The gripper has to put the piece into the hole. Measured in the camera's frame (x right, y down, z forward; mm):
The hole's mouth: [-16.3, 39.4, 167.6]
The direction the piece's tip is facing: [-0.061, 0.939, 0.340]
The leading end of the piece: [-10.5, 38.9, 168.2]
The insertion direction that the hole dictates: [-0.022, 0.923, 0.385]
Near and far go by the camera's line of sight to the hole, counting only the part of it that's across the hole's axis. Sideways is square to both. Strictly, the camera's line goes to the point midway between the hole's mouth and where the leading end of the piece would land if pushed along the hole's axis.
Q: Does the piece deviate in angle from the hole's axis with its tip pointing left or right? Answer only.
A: Left

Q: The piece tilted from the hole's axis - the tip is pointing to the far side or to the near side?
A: Near side

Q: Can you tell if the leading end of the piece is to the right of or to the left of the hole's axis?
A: Right
